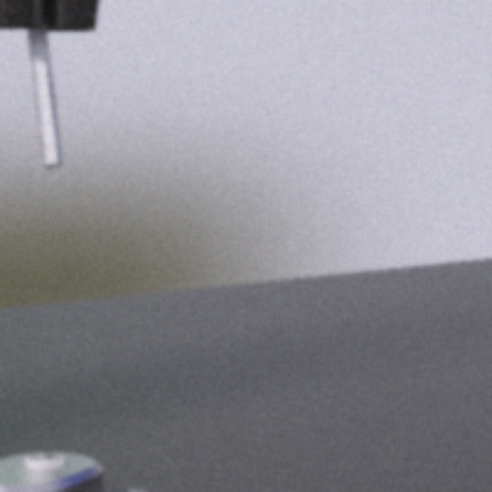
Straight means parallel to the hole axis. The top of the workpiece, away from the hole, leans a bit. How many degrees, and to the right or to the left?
6° to the left
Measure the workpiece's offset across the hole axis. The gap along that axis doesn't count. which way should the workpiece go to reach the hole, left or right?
left
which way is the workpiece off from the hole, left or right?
right
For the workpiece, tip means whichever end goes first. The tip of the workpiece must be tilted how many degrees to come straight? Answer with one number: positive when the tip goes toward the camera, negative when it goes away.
-16°
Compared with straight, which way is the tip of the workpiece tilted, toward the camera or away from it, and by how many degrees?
Toward the camera, 16°
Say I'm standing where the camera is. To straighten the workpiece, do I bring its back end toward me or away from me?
Toward
